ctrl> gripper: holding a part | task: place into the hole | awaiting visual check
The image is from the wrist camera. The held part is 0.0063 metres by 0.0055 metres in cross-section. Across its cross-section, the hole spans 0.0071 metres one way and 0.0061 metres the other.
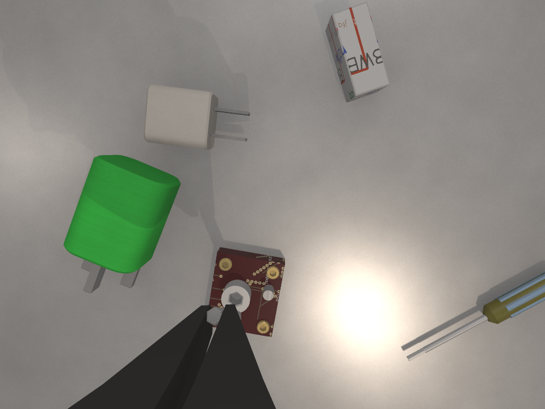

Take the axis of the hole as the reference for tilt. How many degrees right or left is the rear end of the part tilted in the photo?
10.4° left.
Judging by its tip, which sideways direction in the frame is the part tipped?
Right
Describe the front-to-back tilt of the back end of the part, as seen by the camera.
Leaning toward the camera
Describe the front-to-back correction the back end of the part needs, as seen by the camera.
Leaning away from the camera
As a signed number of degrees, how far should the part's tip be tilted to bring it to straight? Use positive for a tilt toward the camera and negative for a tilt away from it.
+23.8°
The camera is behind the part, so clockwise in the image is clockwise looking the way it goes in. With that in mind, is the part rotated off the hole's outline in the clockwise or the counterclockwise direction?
It's rotated off in the counterclockwise direction.
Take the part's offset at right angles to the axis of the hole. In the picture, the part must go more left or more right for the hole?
More left
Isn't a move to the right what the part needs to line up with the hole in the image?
No
